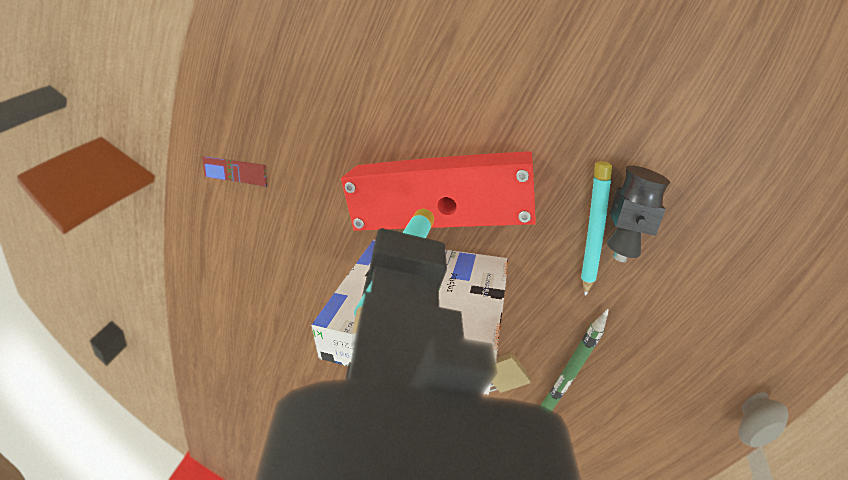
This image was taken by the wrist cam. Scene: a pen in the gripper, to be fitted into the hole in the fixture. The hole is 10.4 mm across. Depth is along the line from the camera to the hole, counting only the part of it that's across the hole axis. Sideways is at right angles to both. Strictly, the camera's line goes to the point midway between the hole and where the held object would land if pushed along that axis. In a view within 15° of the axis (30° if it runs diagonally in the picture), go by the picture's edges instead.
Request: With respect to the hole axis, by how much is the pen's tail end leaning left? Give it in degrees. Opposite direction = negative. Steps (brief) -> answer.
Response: Leading end at (424, 217)
50 mm back along its center line: (391, 275)
If it were straight, that would be at (391, 276)
The difference has a component of 0.0 px right
At about 2.82 px/mm, that's 0.0 / 2.82 = 0.0 mm
Its tail end leans asin(0.0 / 50) = 0° that way
=> 0
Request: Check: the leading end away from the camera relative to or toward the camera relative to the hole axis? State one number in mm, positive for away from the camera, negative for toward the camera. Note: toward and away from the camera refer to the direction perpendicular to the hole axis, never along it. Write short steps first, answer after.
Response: Leading end at (424, 217), hole at (446, 206)
Gap along the axis ≈ 26.4 mm
Pushed straight in, it lands at (436, 196)
Its miss has a component of 4.0 px toward the camera
Scale that way ≈ 1.71 px/mm
Offset = 4.0 / 1.71 = 2.3 mm
=> -2.3
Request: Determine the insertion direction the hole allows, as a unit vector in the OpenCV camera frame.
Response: [0.24, -0.47, 0.85]
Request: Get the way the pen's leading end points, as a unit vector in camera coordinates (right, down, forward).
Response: [0.24, -0.46, 0.85]
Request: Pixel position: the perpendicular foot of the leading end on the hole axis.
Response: (436, 228)
